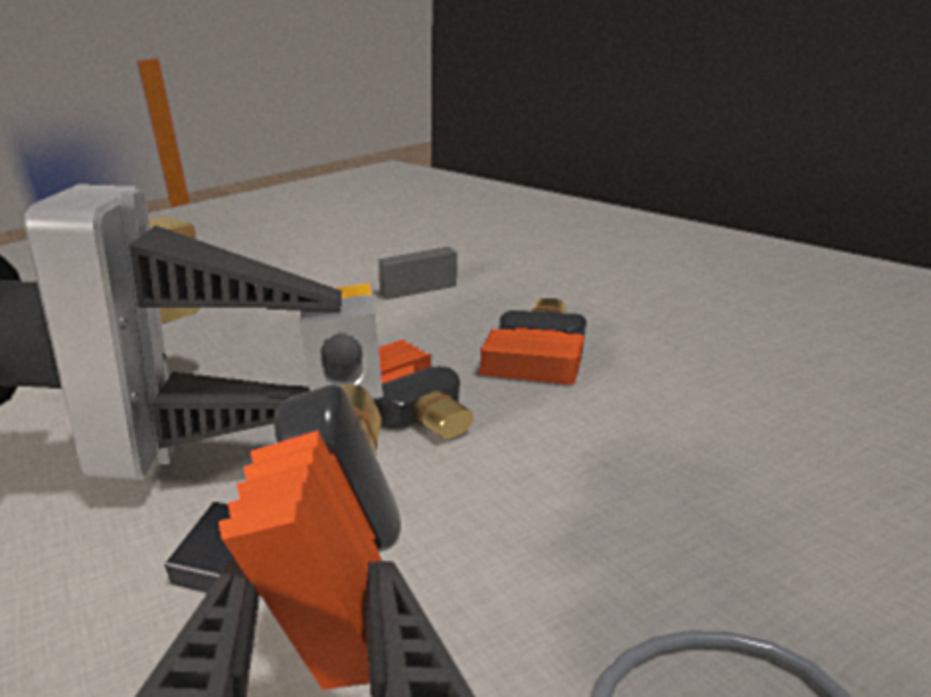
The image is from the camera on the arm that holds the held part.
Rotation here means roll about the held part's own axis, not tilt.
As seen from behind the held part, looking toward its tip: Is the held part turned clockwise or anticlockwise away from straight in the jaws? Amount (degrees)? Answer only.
26° anticlockwise
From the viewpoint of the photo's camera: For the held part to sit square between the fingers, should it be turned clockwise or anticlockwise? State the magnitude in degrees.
26° clockwise
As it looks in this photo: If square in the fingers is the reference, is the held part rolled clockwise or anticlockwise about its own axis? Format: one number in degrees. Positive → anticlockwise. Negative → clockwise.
26
